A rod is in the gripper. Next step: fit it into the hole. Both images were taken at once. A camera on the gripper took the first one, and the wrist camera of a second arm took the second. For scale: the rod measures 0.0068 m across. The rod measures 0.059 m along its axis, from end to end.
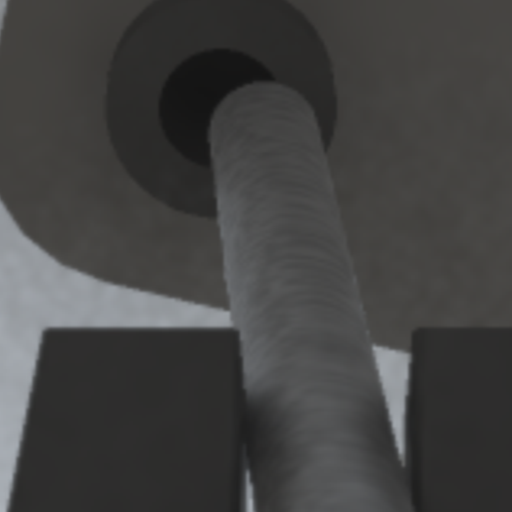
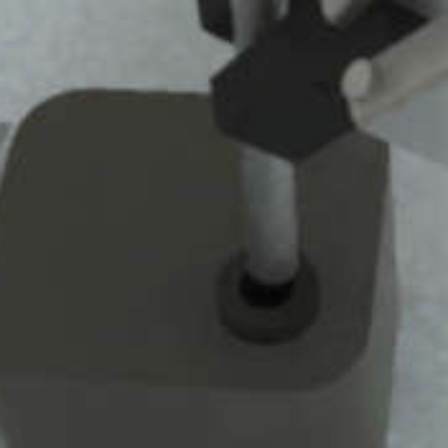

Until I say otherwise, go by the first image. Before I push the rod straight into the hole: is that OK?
Not yet. Swing the rod's rear end 2.8° left and 3.5° towards the camera, pivoting on its tip. Shift the rod 2.6 mm left and 1.3 mm towards the camera. Then push it straight in.
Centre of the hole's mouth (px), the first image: (221, 109)
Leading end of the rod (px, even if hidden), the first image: (263, 130)
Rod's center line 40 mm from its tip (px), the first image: (318, 433)
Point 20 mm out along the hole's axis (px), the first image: (219, 214)
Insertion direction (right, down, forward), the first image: [-0.03, -0.37, 0.93]
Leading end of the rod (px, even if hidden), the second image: (273, 267)
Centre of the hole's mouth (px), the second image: (266, 285)
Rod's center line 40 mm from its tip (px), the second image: (263, 66)
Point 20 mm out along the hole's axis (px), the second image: (253, 198)
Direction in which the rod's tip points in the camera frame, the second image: [-0.01, 0.69, 0.72]
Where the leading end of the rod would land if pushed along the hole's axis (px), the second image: (273, 269)
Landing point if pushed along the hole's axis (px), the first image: (262, 128)
